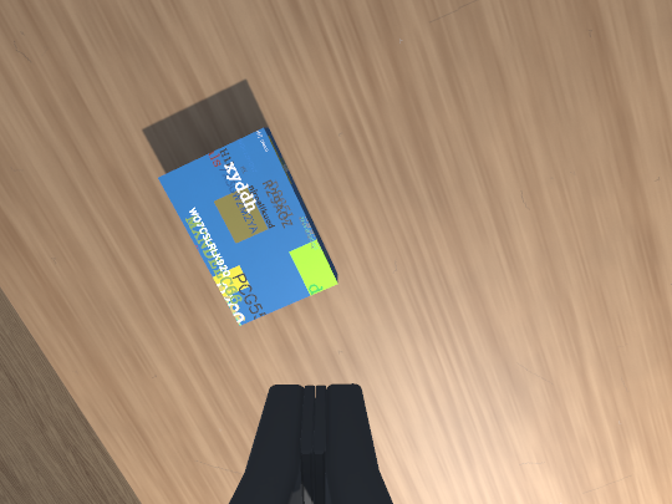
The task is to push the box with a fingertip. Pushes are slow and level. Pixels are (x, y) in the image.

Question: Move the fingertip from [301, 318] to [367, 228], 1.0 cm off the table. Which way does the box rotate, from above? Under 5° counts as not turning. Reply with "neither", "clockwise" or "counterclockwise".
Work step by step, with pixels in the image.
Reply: In the image, it goes mostly up.
The center of mass is at [253, 228].
The push's line passes right of the center of mass.
Pushing up, right of the center of mass, turns it counterclockwise.
Answer: counterclockwise
